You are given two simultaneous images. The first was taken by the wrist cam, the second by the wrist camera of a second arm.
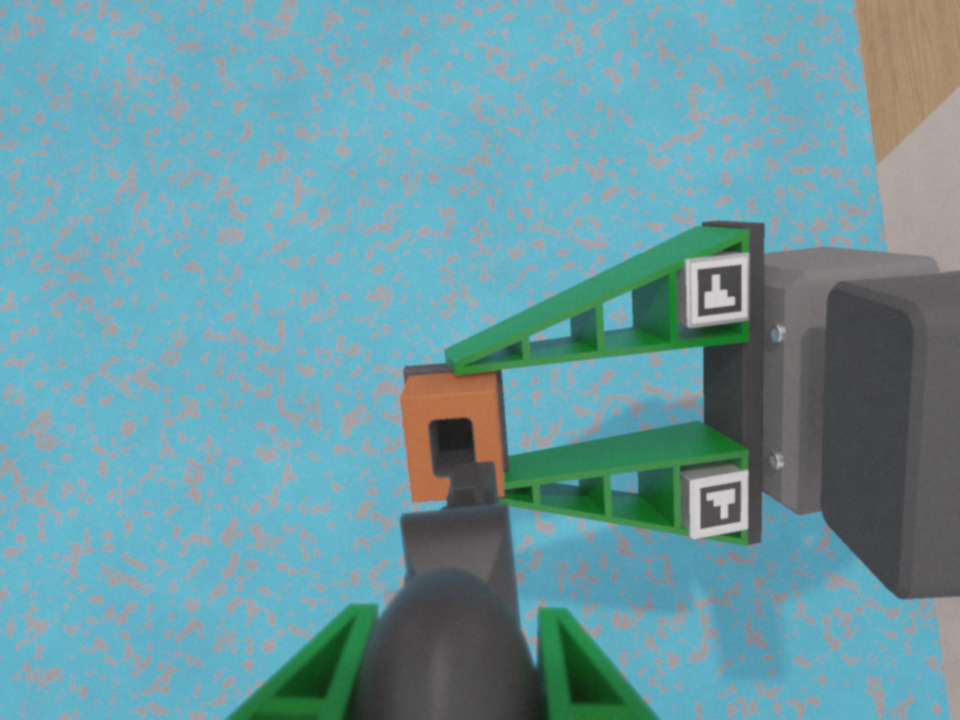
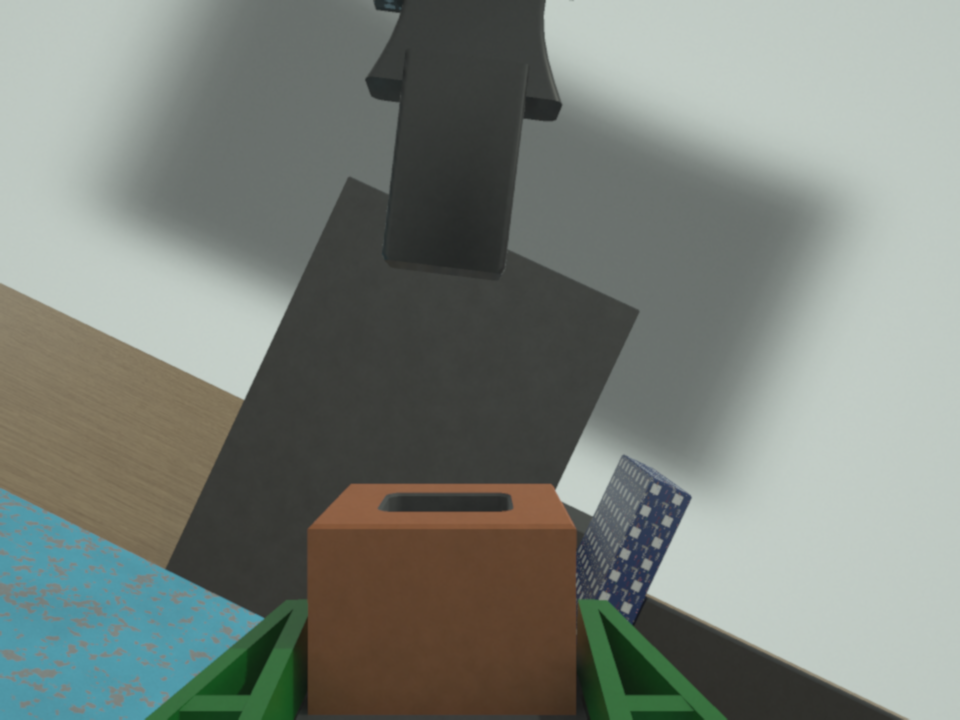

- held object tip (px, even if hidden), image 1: (477, 491)
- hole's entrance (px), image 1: (452, 448)
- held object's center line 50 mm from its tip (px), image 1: (464, 607)
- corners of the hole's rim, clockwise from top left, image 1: (428, 421), (471, 417), (476, 475), (434, 477)
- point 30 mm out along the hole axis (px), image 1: (443, 503)
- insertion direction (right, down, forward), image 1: [0.02, -0.24, 0.97]
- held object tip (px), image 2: (443, 270)
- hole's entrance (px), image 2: (447, 501)
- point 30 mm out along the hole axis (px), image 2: (446, 238)
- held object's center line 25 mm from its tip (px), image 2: (472, 32)
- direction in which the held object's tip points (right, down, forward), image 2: [-0.12, 0.99, 0.01]
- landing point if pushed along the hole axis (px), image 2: (443, 514)
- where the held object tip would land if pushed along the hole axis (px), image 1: (480, 446)
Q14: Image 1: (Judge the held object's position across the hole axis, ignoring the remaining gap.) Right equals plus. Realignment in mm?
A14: -6.4 mm
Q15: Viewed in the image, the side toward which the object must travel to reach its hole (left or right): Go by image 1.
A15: Left
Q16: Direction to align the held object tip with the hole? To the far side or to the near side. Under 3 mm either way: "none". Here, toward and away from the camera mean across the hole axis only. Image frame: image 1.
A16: none
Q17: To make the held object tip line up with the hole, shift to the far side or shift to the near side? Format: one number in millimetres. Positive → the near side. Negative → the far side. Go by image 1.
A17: -1.2
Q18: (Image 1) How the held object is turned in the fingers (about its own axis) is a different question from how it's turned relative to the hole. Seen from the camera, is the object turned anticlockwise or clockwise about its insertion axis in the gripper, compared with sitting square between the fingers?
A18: Anticlockwise
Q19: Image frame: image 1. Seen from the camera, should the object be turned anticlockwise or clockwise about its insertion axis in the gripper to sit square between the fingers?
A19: Clockwise
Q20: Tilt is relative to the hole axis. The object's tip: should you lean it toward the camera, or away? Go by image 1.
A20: toward
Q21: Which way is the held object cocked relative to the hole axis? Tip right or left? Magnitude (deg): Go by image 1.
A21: right, 1°
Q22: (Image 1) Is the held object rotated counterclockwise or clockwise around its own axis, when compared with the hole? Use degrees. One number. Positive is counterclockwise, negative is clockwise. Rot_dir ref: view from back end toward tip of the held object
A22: 1
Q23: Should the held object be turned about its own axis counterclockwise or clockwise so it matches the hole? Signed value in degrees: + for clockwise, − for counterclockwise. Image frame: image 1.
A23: 1
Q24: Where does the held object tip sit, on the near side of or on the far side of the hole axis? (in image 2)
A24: near side
